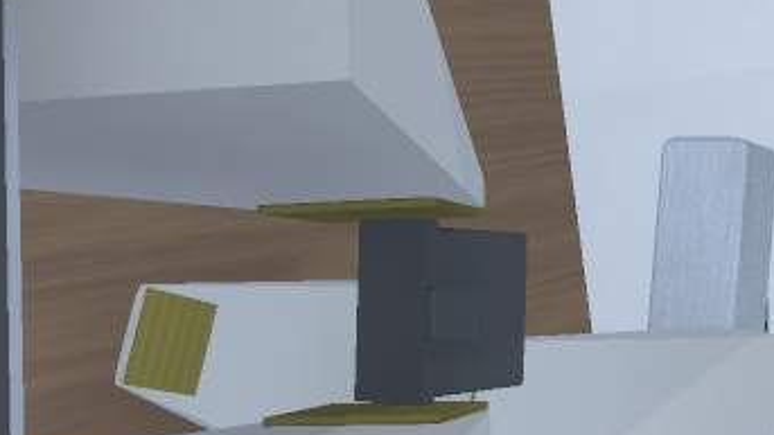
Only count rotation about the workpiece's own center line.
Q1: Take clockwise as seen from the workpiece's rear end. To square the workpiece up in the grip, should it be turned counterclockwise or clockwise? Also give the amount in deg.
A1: Counterclockwise, 4 degrees

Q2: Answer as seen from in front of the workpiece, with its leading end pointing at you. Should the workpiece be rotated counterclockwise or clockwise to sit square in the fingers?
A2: Clockwise

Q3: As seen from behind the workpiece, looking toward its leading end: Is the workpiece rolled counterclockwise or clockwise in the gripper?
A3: Clockwise
